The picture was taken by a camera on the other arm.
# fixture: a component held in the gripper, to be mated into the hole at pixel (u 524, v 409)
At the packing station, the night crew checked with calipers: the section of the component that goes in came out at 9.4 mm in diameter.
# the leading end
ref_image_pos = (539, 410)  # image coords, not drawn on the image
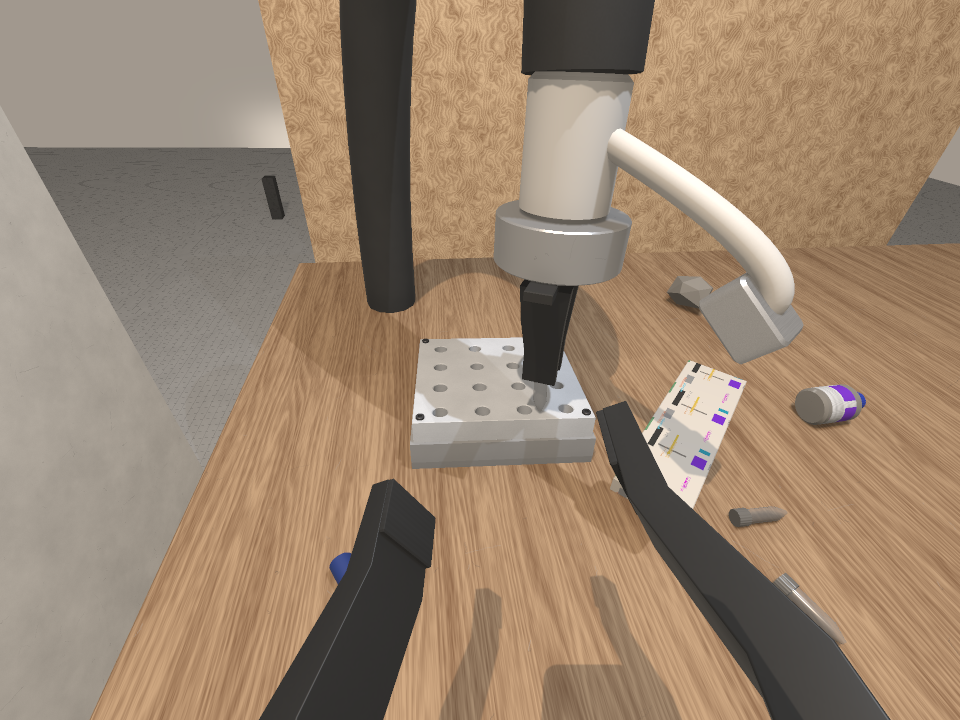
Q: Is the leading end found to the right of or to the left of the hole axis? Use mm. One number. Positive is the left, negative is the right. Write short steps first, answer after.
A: Leading end at (539, 410), hole at (524, 409)
Gap along the axis ≈ 2.7 mm
Pushed straight in, it lands at (539, 413)
Its miss has a component of 15.1 px to the right
Scale that way ≈ 1.36 px/mm
Offset = 15.1 / 1.36 = 11.1 mm
=> -11.1
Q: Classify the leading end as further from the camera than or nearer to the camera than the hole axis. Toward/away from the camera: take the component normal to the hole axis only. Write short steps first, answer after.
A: Leading end at (539, 410), hole at (524, 409)
Gap along the axis ≈ 2.7 mm
Pushed straight in, it lands at (539, 413)
Its miss has a component of 2.6 px nearer to the camera
Scale that way ≈ 0.82 px/mm
Offset = 2.6 / 0.82 = 3.2 mm
=> nearer
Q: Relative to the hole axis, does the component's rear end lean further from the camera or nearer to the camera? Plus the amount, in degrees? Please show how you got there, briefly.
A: If it were straight, the component would be seen about 53° from end-on
It's seen about 60° from end-on
Its rear end leans 60 - 53 = 7° further from the camera, so its leading end points nearer to the camera
=> 7 deg further
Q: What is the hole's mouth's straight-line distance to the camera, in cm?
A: 32.6 cm
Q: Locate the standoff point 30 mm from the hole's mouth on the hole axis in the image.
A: (527, 375)
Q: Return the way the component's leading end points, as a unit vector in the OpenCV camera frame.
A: [0.02, 0.91, 0.42]
